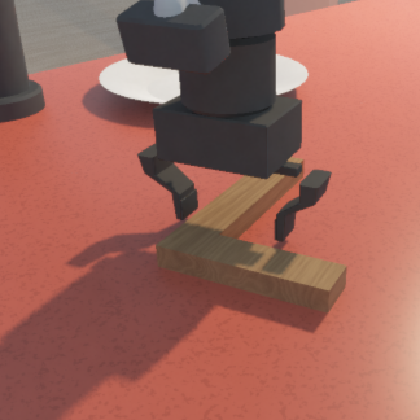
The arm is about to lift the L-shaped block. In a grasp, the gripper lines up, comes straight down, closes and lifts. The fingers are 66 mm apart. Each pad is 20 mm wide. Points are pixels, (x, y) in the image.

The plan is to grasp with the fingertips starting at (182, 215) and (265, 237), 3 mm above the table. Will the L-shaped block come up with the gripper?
Yes.
